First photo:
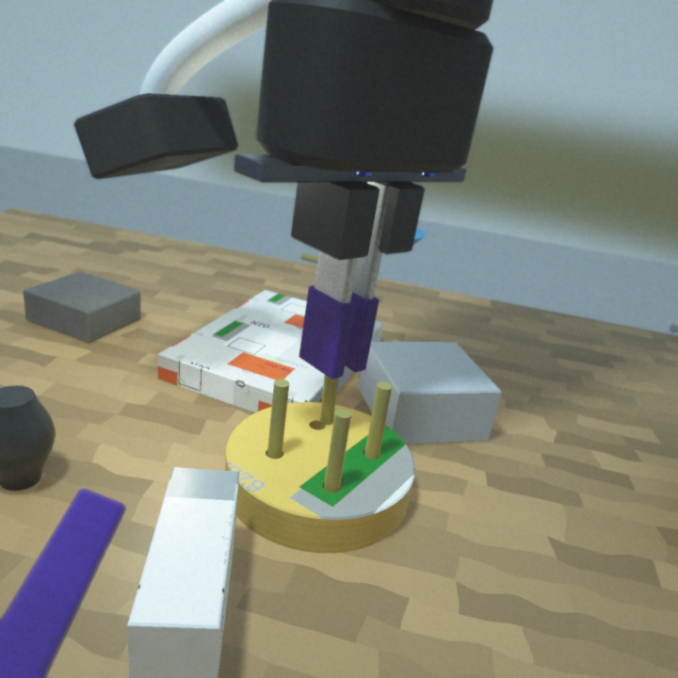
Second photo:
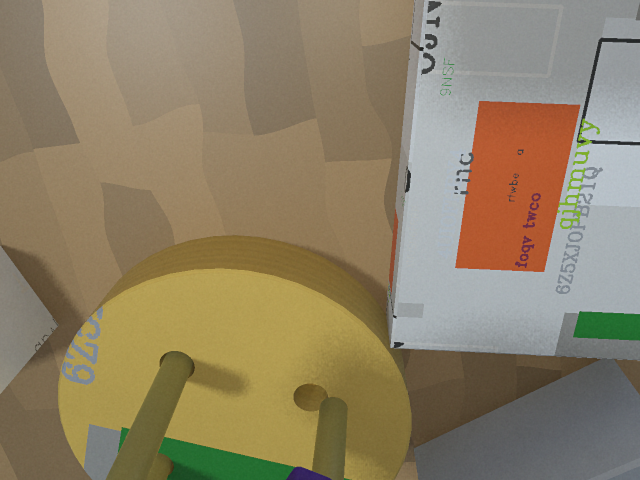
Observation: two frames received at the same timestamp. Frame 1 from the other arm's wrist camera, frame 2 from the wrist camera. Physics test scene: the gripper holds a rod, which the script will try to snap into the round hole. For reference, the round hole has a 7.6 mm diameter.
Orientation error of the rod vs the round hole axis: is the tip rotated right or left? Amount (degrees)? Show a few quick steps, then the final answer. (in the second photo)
Tip at (333, 408)
10 mm back along its center line: (330, 441)
If it were straight, that would be at (332, 442)
The difference has a component of 2.1 px left
At about 4.98 px/mm, that's 2.1 / 4.98 = 0.4 mm
Its rear end leans asin(0.4 / 10) = 2° that way, so its tip points right
Answer: Right, 2°
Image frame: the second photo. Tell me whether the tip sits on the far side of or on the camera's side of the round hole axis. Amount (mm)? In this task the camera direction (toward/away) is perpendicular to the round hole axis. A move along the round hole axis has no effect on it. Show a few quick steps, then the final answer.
The second photo: tip at (333, 408), round hole at (310, 397)
The first photo: tip at (326, 421), round hole at (317, 425)
Let g be the gap along the axis, d the offset away from the second photo's camera, and s the offset to the right in the second photo
s ≈ 5.1 mm
In the second photo it looks 1.9 mm out along the axis: 0.64 g + 0.77 d - 0.02 s = 1.9
In the first photo it looks 2.4 mm out along the axis: 0.83 g - 0.19 d + 0.52 s = 2.4
Solving: g = 0.2 mm, d = 2.4 mm
Answer: Far side, 2.4 mm
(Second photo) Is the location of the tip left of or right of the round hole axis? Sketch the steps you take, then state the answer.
Tip at (333, 408), round hole at (310, 397)
Gap along the axis ≈ 0.3 mm
Pushed straight in, it lands at (333, 407)
Its miss has a component of 23.5 px right
Scale that way ≈ 4.61 px/mm
Offset = 23.5 / 4.61 = 5.1 mm
Answer: Right
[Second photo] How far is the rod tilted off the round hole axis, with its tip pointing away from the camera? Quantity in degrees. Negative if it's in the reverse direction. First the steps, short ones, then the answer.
Tip at (333, 408)
10 mm back along its center line: (330, 441)
If it were straight, that would be at (332, 442)
The difference has a component of 0.9 px towards the camera
At about 3.82 px/mm, that's 0.9 / 3.82 = 0.2 mm
Its rear end leans asin(0.2 / 10) = 1° that way, so its tip points away from the camera
Answer: +1
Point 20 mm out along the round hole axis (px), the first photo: (322, 386)
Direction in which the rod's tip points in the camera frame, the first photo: [-0.09, 0.89, 0.45]
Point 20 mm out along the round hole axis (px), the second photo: (304, 469)
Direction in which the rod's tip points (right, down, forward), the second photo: [0.08, -0.38, 0.92]
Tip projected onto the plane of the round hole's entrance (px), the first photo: (326, 421)
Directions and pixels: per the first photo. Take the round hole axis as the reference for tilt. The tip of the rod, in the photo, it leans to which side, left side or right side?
right
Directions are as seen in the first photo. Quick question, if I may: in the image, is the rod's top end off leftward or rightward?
It is off 2° leftward.
